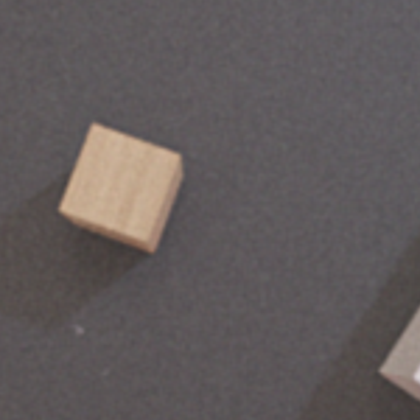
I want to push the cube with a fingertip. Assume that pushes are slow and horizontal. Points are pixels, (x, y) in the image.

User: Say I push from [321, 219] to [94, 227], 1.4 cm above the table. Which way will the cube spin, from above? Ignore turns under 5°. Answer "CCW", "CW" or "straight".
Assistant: CW

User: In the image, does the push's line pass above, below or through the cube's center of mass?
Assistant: Below it

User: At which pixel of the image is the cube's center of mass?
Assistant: [124, 191]

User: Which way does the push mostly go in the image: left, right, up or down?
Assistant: left
